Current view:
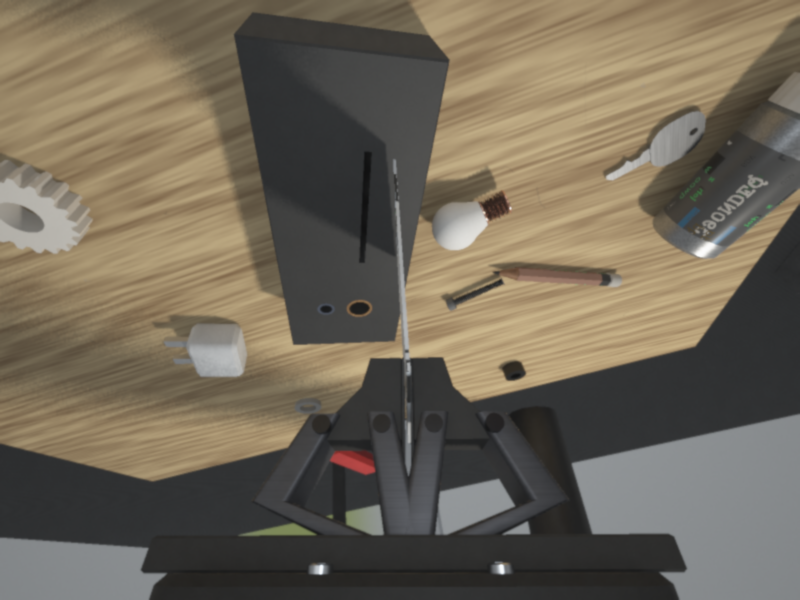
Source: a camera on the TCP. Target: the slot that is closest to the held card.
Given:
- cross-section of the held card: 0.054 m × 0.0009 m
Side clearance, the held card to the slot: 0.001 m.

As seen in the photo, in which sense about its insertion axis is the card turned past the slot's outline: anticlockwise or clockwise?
anticlockwise
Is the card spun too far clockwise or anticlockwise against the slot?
anticlockwise
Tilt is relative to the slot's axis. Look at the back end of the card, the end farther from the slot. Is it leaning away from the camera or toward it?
Away
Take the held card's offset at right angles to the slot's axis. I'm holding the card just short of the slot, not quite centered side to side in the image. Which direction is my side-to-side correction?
Leftward.
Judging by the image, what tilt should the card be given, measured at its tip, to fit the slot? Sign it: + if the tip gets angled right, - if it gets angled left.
-5°
